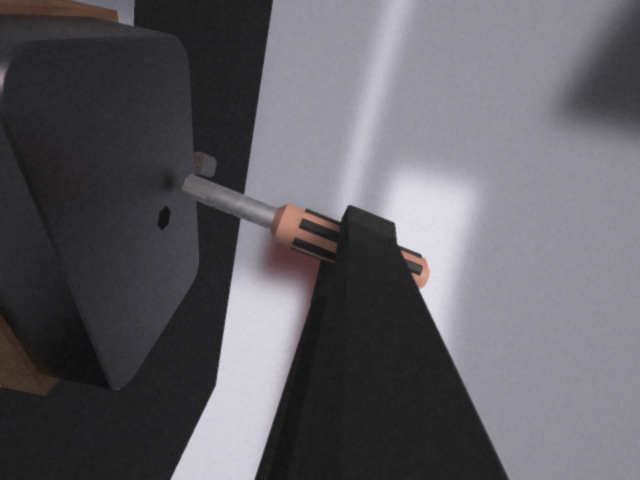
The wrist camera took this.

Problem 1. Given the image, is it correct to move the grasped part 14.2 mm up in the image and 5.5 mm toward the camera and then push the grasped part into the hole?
No. That move goes the wrong way. Tilt the grasped part's tail end 9 degrees up in the image and 2 degrees toward the camera, pivoting on its tip. Move the grasped part 14.2 mm down in the image and 5.5 mm toward the camera. Then guide it straight in.
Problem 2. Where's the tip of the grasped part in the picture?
(186, 184)
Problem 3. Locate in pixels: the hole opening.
(164, 218)
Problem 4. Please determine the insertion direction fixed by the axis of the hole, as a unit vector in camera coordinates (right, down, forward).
[-0.98, -0.21, -0.01]
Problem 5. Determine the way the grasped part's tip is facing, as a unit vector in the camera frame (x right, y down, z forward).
[-0.93, -0.37, -0.05]
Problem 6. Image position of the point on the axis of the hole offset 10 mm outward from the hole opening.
(190, 223)
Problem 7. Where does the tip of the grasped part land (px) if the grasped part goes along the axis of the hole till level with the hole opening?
(178, 182)
